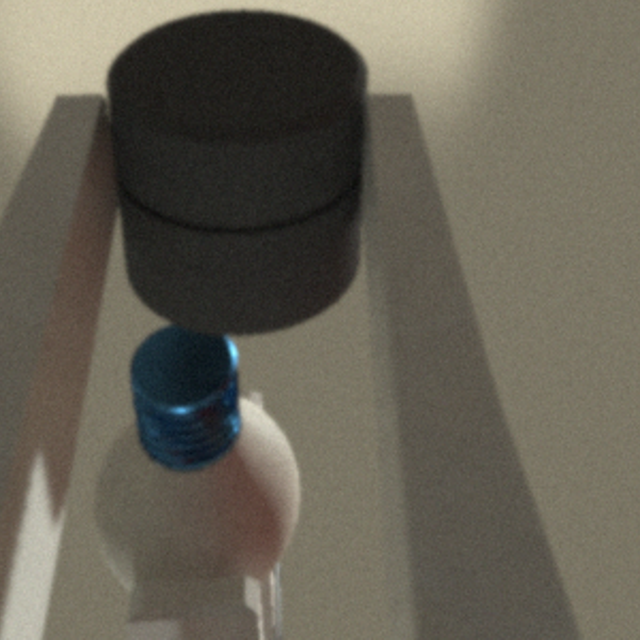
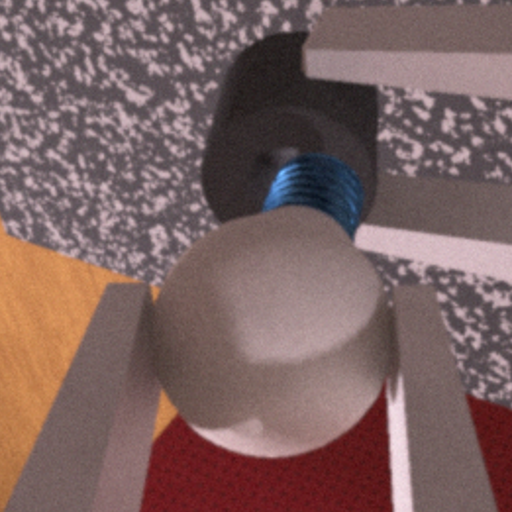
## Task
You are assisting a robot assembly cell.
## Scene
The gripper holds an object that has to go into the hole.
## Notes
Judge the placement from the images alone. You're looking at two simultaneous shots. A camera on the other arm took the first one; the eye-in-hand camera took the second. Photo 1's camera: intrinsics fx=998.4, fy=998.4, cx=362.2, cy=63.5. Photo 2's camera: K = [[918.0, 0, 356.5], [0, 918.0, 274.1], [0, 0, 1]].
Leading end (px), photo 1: (183, 362)
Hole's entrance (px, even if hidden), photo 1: (244, 254)
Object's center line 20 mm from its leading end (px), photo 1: (194, 464)
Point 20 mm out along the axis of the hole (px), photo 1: (248, 385)
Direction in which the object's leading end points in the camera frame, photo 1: [0.04, -0.80, -0.60]
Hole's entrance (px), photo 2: (288, 185)
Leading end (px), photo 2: (319, 189)
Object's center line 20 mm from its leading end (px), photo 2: (287, 291)
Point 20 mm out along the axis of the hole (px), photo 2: (275, 276)
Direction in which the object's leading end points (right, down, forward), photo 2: [0.15, -0.64, 0.76]
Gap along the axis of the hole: 10.6 mm
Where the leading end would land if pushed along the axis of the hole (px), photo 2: (324, 145)
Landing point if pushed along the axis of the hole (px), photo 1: (177, 288)
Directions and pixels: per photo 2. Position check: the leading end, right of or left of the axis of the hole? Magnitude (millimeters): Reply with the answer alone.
4.3 mm right
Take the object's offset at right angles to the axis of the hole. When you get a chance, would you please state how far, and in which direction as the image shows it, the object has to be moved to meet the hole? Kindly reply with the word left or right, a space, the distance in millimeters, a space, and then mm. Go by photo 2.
left 4.3 mm
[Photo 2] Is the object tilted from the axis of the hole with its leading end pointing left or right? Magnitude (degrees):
7.2° right
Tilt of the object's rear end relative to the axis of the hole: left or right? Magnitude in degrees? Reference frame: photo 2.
7.2° left
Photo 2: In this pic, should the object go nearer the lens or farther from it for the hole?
Farther
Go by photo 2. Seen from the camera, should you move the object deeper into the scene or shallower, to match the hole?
Deeper
